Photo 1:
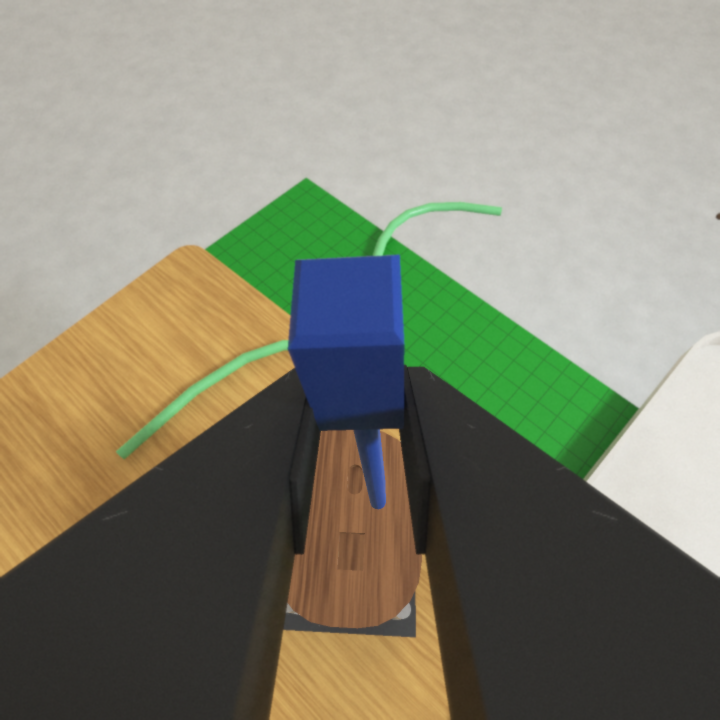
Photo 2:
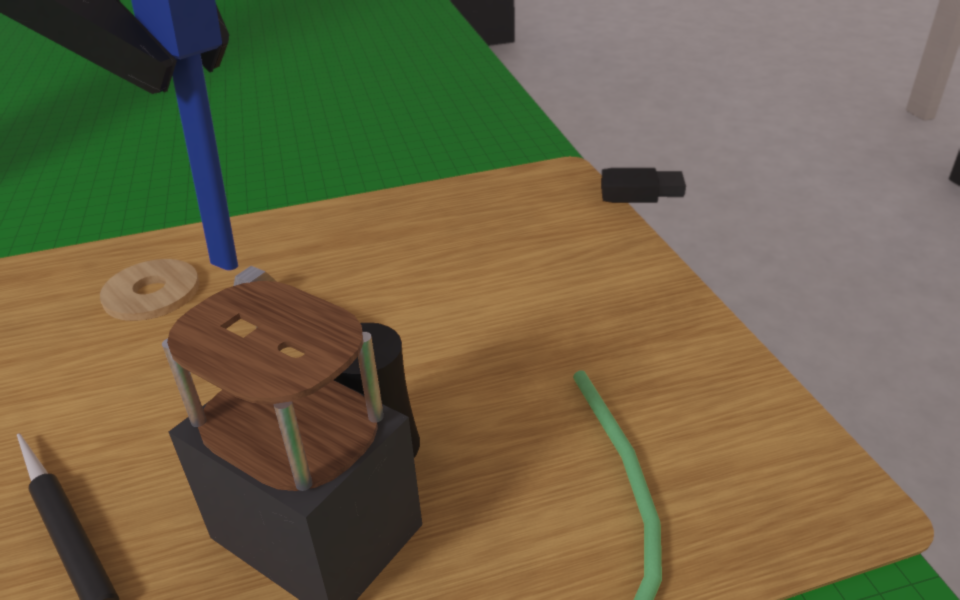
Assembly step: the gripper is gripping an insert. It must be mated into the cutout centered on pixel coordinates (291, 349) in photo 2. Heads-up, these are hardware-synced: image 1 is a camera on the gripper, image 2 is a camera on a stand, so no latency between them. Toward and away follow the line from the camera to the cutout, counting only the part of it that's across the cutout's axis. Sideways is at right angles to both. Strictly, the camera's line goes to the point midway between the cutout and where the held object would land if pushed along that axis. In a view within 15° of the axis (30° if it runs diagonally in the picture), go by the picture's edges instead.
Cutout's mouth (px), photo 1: (355, 479)
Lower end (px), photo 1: (377, 491)
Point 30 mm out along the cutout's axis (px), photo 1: (353, 449)
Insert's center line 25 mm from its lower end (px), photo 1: (372, 460)
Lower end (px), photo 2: (224, 263)
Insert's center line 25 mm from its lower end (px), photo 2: (208, 179)
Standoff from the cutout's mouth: 30 mm
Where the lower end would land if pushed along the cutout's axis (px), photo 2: (248, 349)
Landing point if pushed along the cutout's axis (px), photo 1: (374, 515)
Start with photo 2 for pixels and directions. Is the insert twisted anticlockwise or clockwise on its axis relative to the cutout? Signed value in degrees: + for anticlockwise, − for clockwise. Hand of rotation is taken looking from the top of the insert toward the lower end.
2.8
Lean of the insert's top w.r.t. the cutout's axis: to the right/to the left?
Right
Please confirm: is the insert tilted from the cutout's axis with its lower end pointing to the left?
Yes
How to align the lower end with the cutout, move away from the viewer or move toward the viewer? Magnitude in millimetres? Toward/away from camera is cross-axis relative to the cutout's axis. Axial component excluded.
5 mm toward
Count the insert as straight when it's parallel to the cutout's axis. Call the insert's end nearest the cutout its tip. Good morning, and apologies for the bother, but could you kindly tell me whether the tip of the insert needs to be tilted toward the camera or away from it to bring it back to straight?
Away
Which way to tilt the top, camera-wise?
Toward the camera.
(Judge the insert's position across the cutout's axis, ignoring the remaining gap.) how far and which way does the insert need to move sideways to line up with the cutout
12 mm right
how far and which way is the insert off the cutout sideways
12 mm left
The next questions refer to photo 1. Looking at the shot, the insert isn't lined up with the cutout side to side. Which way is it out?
Right
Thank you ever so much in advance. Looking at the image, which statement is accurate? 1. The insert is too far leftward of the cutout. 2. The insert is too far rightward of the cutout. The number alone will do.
2
